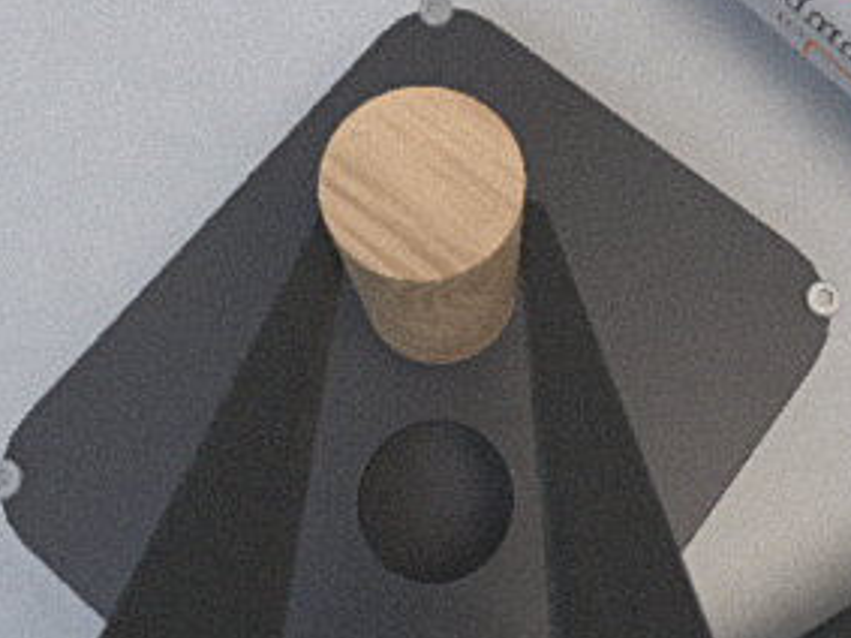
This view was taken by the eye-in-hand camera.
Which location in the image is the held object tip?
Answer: (440, 288)

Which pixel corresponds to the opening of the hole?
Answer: (435, 499)

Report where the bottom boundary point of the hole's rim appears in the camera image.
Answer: (433, 583)

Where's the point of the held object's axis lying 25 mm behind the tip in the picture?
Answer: (433, 248)

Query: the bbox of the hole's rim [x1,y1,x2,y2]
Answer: [357, 419, 514, 583]

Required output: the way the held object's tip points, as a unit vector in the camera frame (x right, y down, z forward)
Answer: [-0.04, 0.36, 0.93]

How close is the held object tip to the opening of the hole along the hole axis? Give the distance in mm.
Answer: Unclear from nearly end-on: roughly 0 to 20 mm. A side view would settle it.

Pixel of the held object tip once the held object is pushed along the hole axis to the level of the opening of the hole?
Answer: (442, 296)

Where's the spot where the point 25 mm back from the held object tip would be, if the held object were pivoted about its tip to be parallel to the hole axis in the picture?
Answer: (431, 253)

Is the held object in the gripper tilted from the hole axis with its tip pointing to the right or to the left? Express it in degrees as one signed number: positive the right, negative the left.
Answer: -1

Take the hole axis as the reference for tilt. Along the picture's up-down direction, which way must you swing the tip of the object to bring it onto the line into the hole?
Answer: Upward

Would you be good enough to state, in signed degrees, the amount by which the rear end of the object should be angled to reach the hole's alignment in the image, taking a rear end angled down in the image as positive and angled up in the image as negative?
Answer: +2°

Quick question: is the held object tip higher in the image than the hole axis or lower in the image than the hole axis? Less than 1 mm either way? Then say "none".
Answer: higher

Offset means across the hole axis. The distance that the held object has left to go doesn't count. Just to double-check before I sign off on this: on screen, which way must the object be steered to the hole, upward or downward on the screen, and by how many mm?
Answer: Downward, 34.7 mm
